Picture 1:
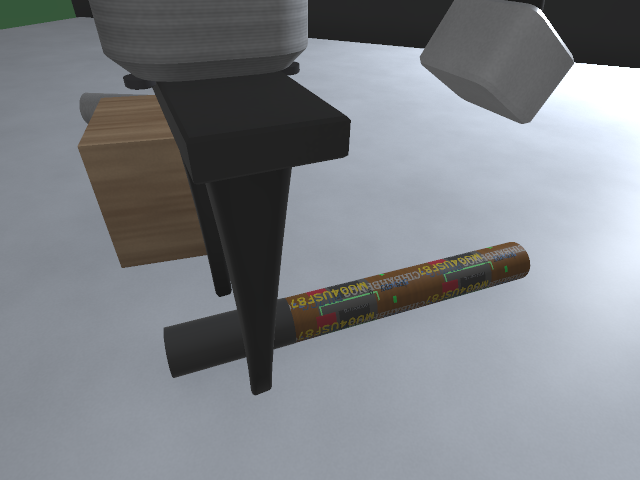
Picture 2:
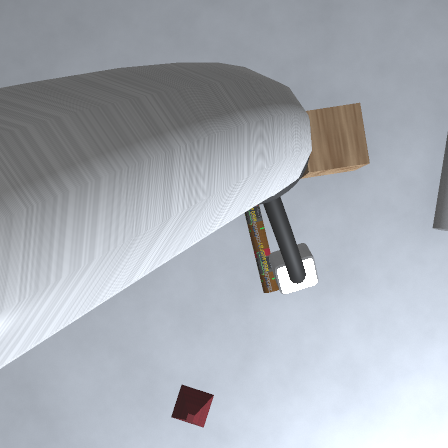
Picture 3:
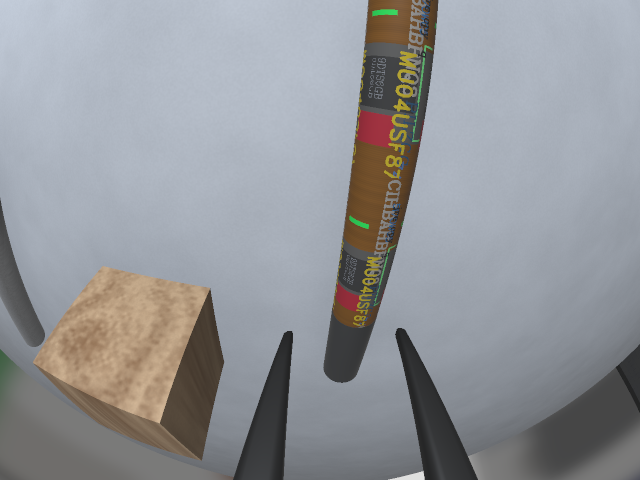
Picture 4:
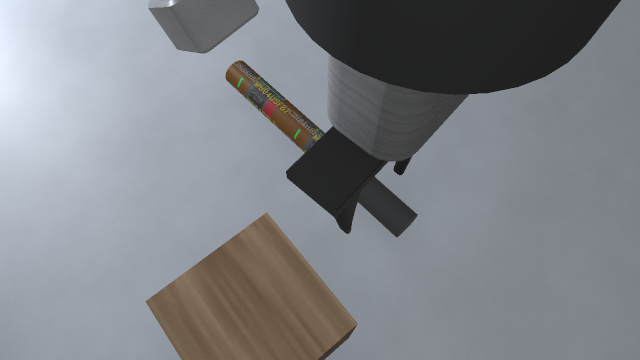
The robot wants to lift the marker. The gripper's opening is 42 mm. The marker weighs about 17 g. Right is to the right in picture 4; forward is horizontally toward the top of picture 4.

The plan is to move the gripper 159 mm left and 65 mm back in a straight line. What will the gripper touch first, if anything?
The marker
